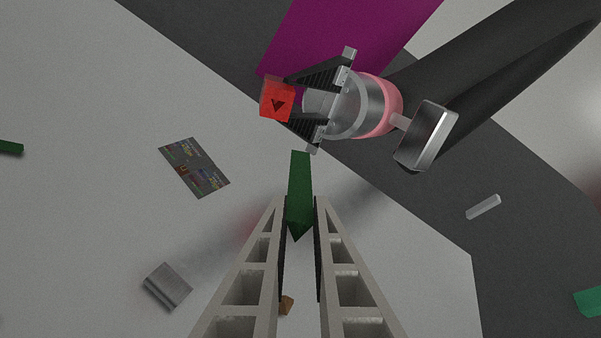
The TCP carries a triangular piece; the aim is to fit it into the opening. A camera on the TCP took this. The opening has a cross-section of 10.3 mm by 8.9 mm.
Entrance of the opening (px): (277, 104)
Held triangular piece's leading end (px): (299, 155)
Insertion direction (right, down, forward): [-0.12, -0.48, 0.87]
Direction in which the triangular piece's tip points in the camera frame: [0.01, -0.38, 0.92]
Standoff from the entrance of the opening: 6.8 cm
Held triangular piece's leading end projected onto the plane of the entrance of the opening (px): (288, 112)
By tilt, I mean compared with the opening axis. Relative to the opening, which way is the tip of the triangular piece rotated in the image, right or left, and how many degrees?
Right, 5.8 degrees
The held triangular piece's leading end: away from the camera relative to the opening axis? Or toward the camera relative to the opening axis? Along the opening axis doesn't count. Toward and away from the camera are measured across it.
Away
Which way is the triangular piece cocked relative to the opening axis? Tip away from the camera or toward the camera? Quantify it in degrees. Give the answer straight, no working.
8.0 deg away
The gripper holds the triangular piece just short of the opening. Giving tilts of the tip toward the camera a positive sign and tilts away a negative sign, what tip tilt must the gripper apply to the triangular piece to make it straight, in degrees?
+8.0°
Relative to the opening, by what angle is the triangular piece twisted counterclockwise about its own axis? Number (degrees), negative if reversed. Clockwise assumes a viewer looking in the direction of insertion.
4.8
